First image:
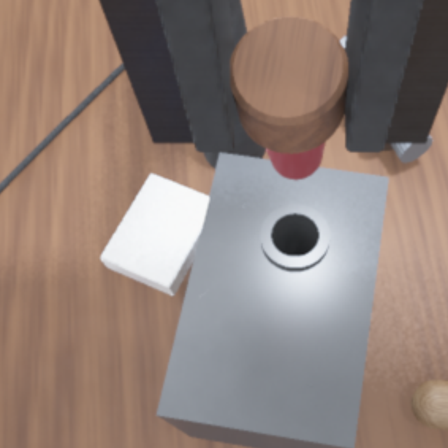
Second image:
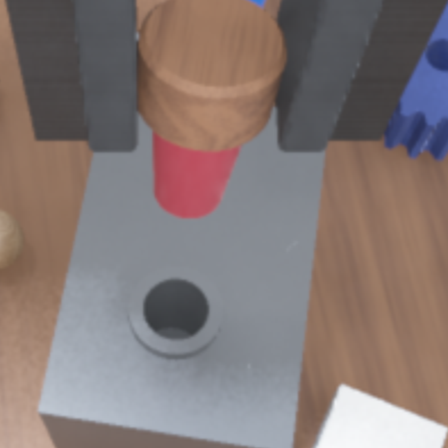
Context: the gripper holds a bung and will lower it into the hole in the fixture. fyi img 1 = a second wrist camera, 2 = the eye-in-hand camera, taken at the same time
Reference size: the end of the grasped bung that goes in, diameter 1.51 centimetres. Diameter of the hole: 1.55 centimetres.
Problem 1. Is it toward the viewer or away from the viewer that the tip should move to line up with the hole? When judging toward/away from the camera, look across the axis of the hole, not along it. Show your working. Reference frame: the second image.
The second image: tip at (187, 190), hole at (175, 309)
The first image: tip at (296, 155), hole at (295, 234)
Let g be the gap along the axis, d the offset away from the second image's camera, and s the offset to the right in the second image
s ≈ -0.2 mm
In the second image it looks 21.0 mm out along the axis: 0.39 g + 0.92 d = 21.0
In the first image it looks 18.3 mm out along the axis: 0.46 g - 0.89 d + 0.08 s = 18.3
Solving: g = 46.1 mm, d = 3.3 mm
So: toward

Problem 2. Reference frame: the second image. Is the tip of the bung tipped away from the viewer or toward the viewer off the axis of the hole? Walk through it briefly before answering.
If it were straight, the bung would be seen about 31° from end-on
It's seen about 40° from end-on
Its upper end leans 40 - 31 = 9° away from the viewer, so its tip points toward the viewer
So: toward

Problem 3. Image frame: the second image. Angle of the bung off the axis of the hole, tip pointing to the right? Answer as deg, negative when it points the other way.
-2
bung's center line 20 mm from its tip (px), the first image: (291, 107)
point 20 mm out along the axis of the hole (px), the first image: (295, 202)
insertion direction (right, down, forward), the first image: [0.00, 0.31, 0.95]
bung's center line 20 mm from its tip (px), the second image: (202, 106)
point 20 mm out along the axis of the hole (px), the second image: (180, 272)
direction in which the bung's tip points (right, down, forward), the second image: [-0.06, 0.44, 0.90]
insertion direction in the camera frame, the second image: [0.00, 0.30, 0.95]
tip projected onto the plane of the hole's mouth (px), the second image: (176, 296)
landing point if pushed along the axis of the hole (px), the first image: (294, 244)
